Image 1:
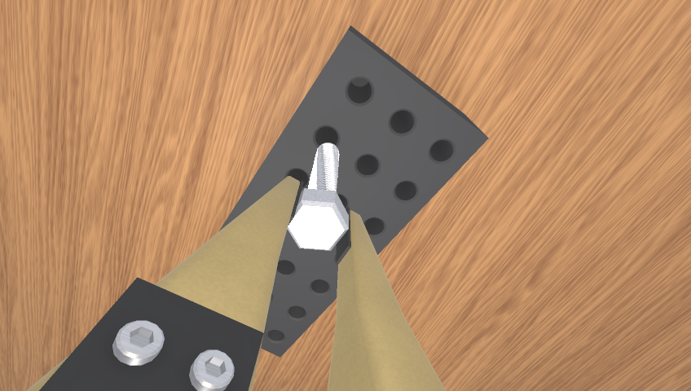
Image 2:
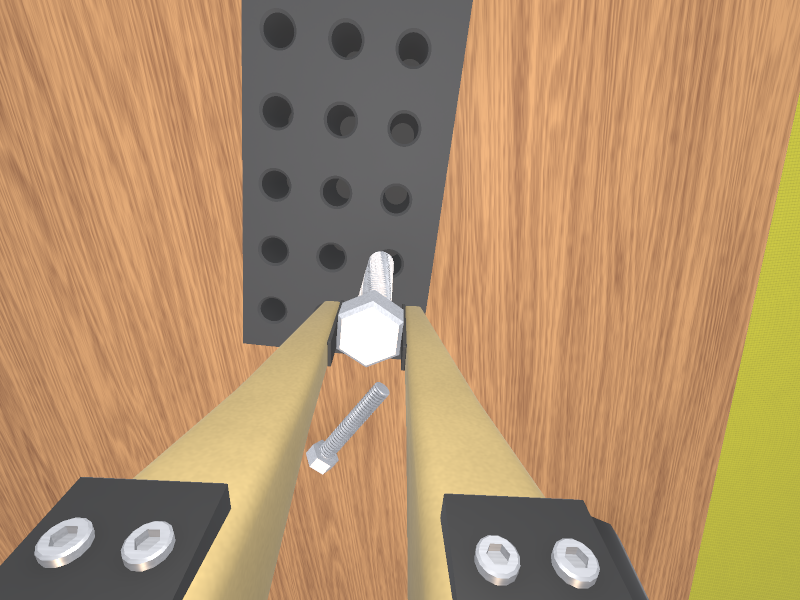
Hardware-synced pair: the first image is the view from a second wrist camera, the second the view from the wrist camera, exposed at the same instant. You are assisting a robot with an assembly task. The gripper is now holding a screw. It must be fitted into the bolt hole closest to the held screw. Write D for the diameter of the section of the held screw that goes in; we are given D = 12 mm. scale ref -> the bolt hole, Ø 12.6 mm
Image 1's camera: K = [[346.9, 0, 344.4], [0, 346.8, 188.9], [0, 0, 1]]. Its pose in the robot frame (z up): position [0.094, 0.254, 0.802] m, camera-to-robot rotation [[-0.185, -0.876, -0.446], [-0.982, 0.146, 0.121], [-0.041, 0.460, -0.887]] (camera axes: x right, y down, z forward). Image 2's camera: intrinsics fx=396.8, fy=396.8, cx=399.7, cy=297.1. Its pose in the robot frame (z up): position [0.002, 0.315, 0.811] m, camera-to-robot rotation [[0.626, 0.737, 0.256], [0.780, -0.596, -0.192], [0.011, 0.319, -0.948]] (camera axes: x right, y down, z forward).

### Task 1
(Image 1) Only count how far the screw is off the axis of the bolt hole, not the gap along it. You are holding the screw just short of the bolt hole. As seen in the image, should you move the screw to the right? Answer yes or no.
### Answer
No
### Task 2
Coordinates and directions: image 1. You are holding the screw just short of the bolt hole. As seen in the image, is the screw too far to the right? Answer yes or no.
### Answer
Yes
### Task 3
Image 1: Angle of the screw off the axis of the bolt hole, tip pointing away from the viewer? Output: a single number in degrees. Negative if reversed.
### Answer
+3
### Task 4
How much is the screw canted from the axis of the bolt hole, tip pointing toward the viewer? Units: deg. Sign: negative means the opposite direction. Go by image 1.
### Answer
-3
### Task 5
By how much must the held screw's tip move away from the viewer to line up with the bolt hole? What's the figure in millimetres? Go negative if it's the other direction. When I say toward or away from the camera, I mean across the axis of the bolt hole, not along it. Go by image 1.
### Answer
-3.8
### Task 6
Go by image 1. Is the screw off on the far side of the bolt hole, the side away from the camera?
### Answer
Yes
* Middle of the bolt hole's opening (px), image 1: x=326, y=138
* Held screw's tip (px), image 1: x=328, y=152
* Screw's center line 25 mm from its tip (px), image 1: x=325, y=171
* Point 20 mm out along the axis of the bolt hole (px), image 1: x=322, y=151
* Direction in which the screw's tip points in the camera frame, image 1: [0.01, -0.43, 0.90]
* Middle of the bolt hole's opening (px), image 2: x=388, y=264
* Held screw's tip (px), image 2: x=380, y=263
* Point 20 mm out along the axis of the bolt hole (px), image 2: x=388, y=275
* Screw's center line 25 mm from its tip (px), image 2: x=378, y=280
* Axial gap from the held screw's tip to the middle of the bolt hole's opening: 10.4 mm
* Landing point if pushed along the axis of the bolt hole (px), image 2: x=381, y=258
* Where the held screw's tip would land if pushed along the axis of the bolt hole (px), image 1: x=329, y=145
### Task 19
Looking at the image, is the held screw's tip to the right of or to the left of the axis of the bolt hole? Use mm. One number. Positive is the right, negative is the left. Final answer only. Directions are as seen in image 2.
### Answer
-3.5
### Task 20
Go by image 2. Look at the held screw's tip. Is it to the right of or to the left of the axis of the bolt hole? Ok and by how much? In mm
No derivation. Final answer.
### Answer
3.5 mm left
